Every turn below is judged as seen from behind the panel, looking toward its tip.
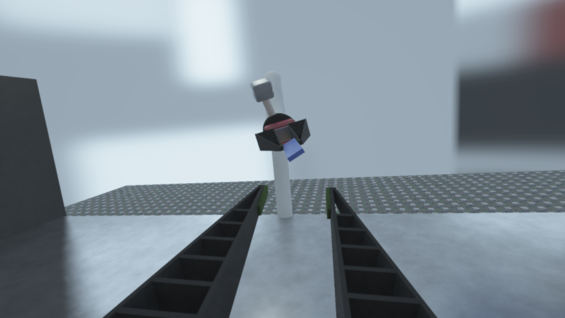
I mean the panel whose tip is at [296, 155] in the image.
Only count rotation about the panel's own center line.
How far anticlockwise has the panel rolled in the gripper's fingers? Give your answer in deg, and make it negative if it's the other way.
-17
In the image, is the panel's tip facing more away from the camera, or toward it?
toward
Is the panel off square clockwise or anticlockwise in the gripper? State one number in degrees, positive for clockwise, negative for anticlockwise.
17
